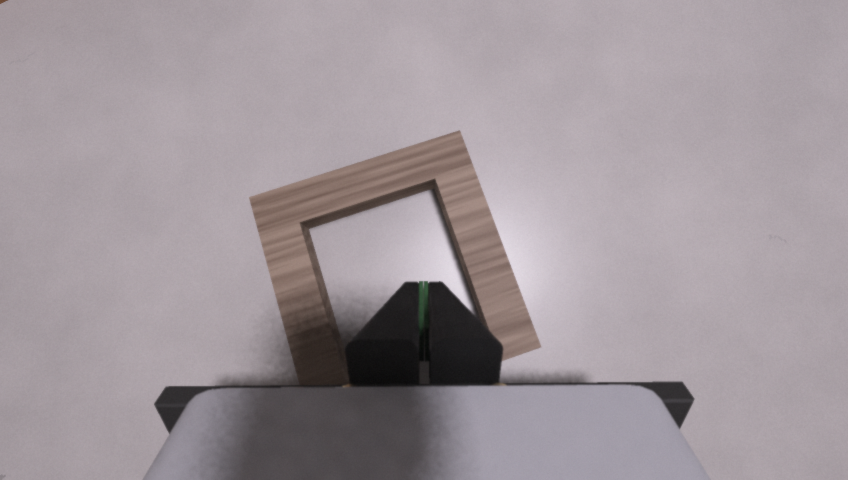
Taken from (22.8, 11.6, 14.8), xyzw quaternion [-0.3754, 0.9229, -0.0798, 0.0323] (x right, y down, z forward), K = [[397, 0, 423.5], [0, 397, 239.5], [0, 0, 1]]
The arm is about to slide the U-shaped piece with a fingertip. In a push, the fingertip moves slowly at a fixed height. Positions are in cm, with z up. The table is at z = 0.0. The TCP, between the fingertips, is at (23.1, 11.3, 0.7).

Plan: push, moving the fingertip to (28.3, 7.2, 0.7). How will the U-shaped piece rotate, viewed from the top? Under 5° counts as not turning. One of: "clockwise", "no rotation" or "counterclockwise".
counterclockwise
